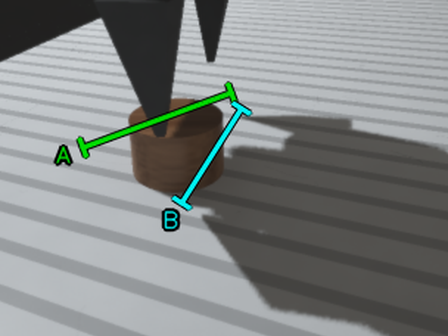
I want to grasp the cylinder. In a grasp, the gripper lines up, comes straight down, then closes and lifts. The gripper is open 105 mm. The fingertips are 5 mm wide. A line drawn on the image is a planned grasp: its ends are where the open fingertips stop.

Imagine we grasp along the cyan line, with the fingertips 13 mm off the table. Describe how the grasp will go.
It slips out as the fingers close.
